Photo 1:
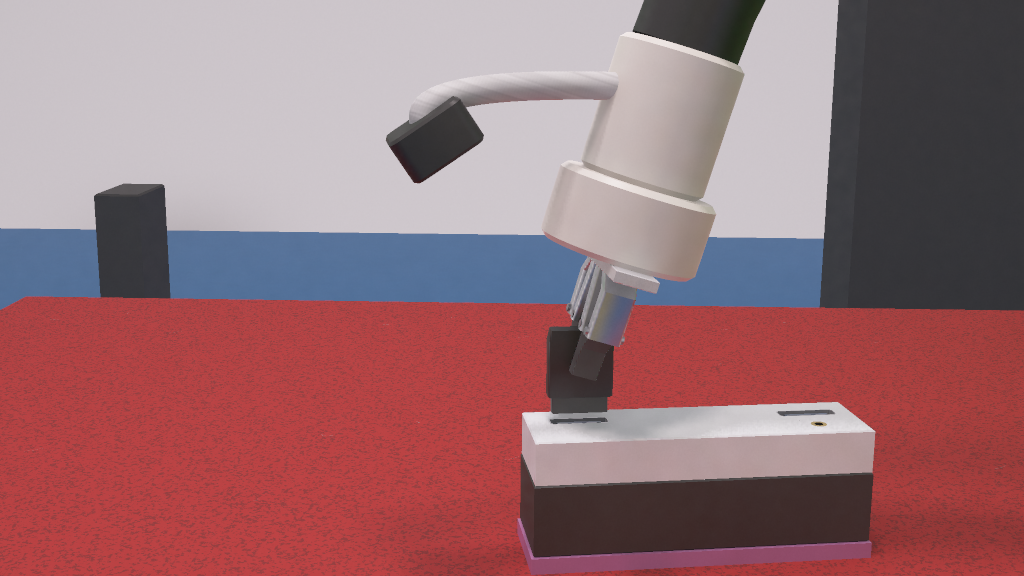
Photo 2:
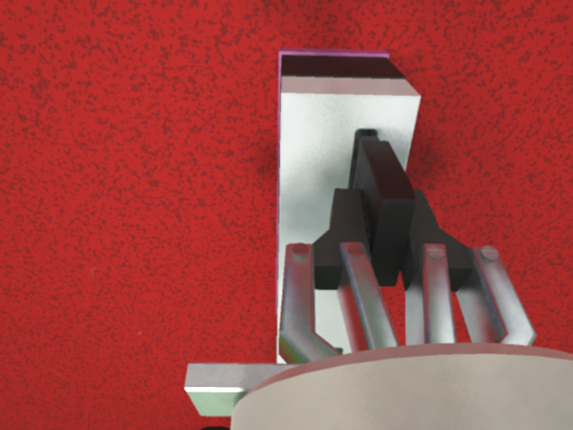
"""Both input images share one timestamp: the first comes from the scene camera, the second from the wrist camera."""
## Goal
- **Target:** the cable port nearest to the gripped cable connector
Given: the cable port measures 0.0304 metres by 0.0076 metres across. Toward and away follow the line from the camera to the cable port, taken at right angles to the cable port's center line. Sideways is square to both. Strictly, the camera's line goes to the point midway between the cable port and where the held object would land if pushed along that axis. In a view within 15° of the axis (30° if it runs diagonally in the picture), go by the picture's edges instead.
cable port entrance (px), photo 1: x=578, y=420
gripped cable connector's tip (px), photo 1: x=578, y=411
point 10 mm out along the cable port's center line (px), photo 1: x=579, y=402
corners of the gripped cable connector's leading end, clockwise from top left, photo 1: x=549, y=409, x=605, y=408, x=607, y=412, x=552, y=414
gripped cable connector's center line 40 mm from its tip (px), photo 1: x=580, y=337
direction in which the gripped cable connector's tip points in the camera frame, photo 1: [-0.01, 0.98, 0.22]
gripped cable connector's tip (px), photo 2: x=364, y=172
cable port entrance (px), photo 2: x=361, y=166
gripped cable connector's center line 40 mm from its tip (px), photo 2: x=385, y=235
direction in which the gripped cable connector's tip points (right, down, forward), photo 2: [0.00, -0.55, 0.83]
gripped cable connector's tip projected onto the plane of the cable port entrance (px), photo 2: x=362, y=166
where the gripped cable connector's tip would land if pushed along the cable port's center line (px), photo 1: x=578, y=420

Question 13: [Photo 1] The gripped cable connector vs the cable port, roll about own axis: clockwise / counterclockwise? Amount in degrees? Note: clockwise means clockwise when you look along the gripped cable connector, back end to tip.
0 degrees
